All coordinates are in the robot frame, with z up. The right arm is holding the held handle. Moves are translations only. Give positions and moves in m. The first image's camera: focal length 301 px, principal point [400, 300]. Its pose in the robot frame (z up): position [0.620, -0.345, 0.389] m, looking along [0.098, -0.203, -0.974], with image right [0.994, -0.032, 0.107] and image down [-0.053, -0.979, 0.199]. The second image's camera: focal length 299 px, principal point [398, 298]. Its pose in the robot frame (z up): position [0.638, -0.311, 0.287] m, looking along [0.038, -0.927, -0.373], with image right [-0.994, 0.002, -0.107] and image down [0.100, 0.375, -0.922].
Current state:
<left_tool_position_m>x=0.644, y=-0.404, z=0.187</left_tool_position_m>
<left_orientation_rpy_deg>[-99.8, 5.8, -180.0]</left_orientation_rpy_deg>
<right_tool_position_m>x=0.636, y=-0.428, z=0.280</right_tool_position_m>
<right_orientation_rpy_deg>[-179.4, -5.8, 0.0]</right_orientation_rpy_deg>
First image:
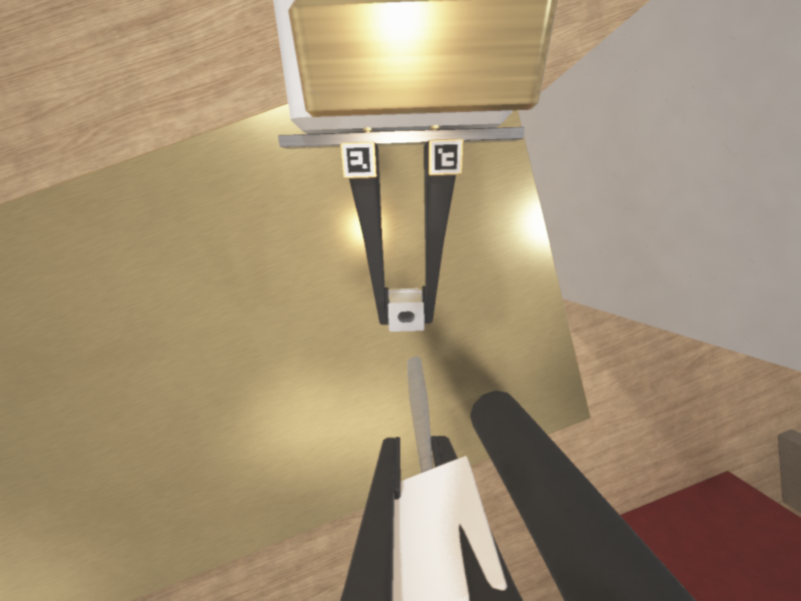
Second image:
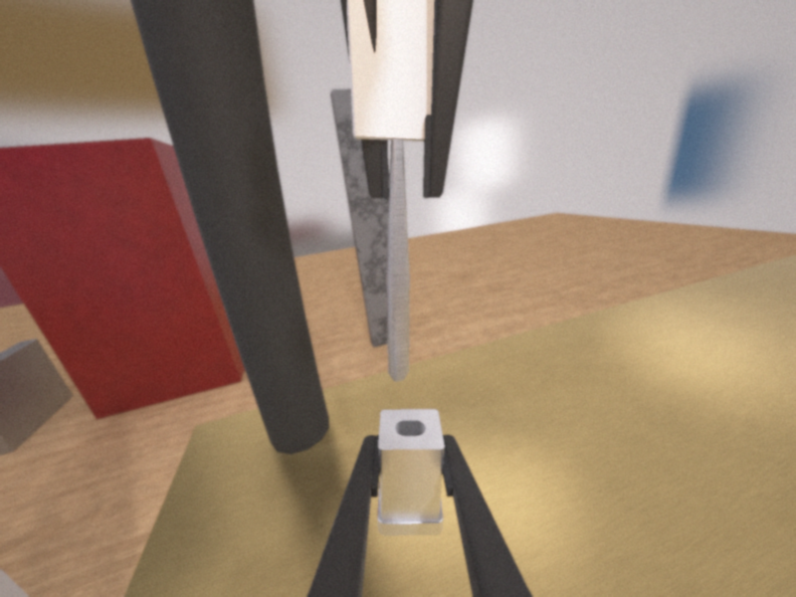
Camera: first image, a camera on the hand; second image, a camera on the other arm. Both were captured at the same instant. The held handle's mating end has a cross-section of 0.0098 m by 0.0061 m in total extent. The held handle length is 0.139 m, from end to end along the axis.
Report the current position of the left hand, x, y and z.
x=0.644, y=-0.404, z=0.187
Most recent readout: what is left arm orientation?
[-99.8, 5.8, -180.0]
